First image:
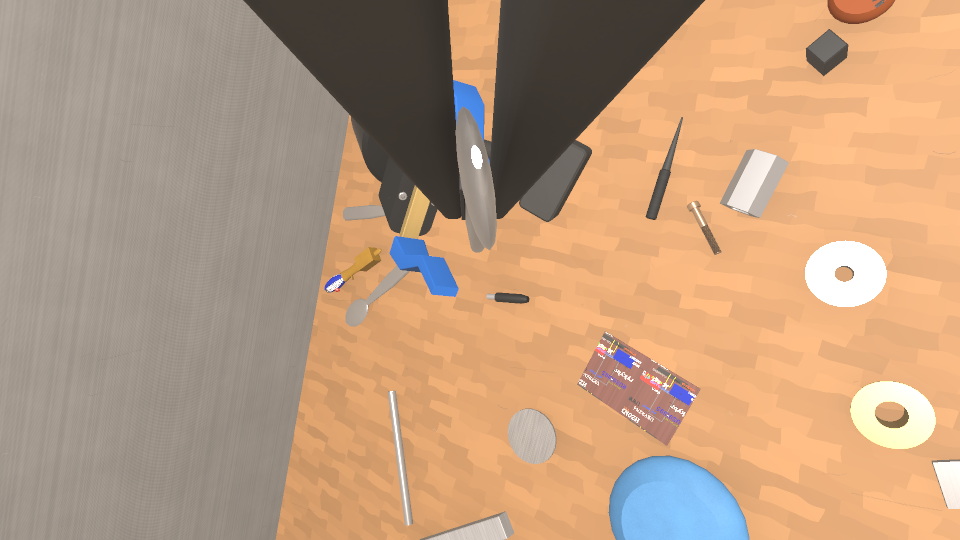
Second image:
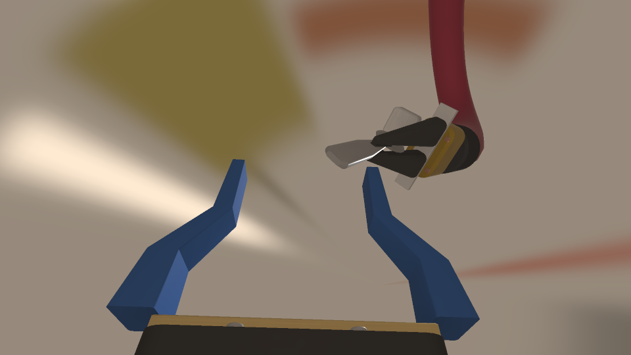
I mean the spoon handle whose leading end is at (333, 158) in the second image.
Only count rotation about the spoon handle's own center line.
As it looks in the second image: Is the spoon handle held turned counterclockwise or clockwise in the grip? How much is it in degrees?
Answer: 12 deg clockwise

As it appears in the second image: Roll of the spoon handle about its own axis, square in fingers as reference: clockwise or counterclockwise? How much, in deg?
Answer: 12 deg clockwise

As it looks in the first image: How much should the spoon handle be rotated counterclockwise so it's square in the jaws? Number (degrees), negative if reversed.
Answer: -12
